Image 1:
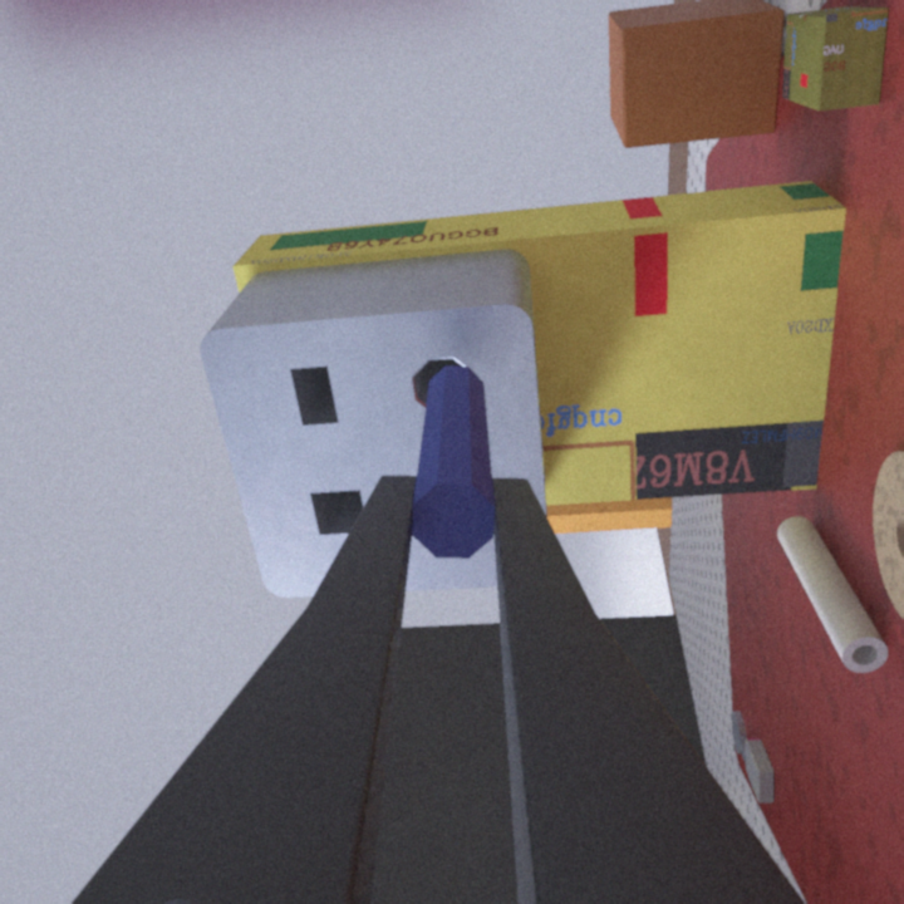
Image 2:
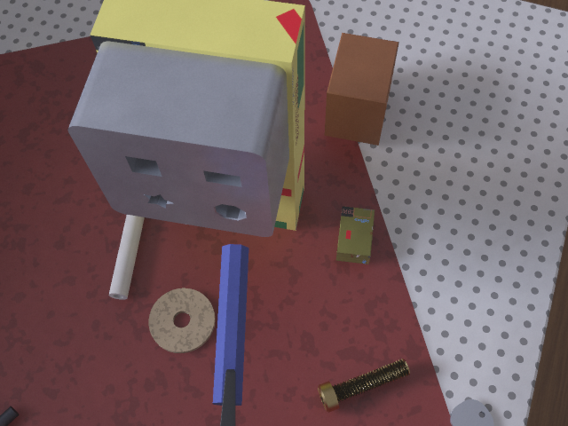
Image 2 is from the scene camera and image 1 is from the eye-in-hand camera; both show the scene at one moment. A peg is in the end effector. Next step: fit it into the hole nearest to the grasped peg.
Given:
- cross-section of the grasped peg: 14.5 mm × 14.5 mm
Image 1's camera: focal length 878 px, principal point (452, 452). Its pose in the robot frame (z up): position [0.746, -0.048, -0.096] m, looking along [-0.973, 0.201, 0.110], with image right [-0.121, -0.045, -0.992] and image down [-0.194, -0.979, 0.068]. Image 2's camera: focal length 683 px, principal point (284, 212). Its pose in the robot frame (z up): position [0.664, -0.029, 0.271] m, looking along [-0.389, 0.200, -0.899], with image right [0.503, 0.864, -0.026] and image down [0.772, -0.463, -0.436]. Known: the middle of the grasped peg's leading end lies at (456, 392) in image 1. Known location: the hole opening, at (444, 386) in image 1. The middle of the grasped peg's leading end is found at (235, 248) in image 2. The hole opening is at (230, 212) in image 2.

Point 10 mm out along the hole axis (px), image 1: (441, 402)
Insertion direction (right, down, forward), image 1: [0.06, -0.50, 0.87]
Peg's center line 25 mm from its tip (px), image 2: (233, 293)
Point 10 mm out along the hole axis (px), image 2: (226, 228)
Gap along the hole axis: 18.5 mm
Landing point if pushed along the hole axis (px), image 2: (242, 218)
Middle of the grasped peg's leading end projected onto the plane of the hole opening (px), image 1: (460, 364)

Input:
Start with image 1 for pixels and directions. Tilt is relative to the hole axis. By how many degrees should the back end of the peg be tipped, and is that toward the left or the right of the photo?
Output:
2°, toward the left.

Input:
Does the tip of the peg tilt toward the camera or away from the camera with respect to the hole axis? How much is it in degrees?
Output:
10° away

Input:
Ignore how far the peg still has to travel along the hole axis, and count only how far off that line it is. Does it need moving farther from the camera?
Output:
Yes.

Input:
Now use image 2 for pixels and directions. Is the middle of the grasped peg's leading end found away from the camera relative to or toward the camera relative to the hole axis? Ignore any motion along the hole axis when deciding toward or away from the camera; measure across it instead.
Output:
Away

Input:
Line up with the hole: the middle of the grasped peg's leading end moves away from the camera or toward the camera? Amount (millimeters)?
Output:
4.1 mm toward
